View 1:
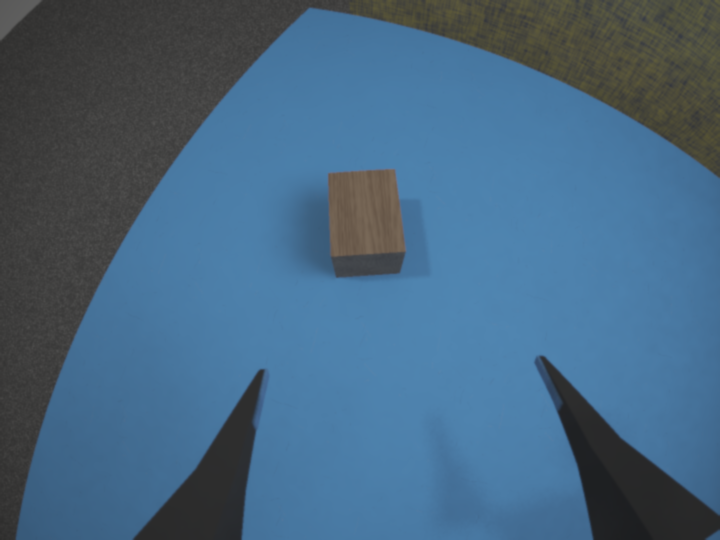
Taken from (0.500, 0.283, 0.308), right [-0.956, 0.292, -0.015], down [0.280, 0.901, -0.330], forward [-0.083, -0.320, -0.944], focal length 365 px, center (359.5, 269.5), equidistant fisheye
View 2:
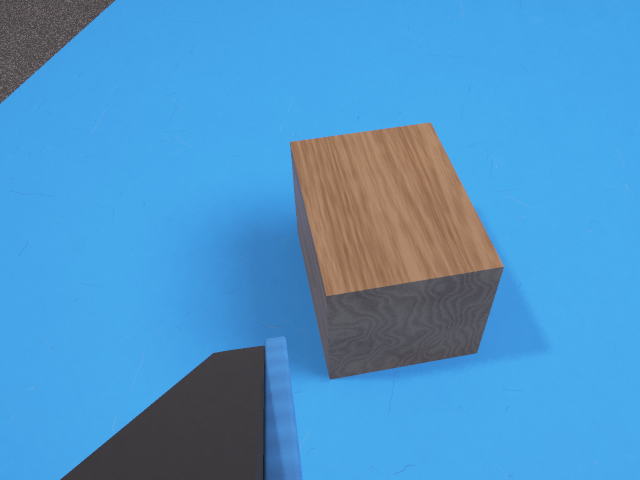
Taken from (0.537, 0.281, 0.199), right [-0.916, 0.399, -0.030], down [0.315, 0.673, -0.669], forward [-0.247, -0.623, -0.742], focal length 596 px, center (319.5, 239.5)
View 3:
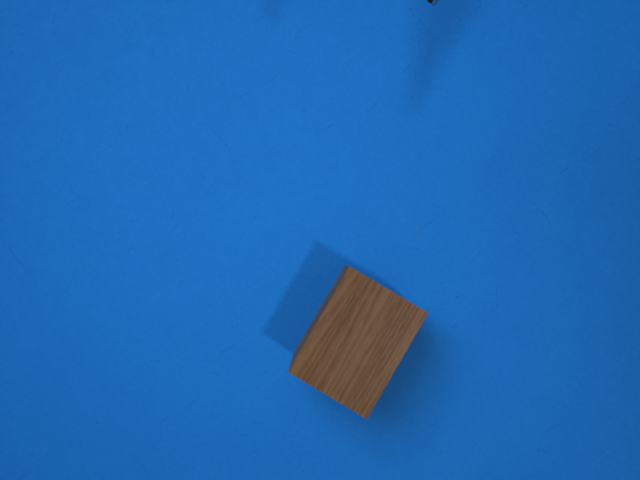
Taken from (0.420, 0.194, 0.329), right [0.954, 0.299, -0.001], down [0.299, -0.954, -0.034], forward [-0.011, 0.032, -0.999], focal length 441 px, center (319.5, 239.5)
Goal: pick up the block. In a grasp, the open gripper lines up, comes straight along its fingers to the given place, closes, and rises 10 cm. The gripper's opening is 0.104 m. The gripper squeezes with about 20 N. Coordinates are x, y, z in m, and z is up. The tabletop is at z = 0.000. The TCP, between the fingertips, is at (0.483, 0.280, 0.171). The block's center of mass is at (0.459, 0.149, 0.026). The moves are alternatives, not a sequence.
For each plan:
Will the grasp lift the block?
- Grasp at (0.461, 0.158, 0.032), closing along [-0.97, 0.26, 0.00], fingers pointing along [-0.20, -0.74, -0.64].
Yes.
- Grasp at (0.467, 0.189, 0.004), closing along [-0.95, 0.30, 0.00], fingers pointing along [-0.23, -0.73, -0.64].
No.
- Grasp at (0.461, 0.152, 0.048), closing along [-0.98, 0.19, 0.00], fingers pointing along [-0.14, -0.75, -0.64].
Yes.
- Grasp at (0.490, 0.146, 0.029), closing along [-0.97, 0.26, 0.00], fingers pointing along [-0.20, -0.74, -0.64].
No.
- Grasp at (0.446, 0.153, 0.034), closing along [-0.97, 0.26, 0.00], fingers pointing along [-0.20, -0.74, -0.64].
Yes.
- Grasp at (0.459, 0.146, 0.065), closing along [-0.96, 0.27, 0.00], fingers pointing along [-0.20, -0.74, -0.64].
No.
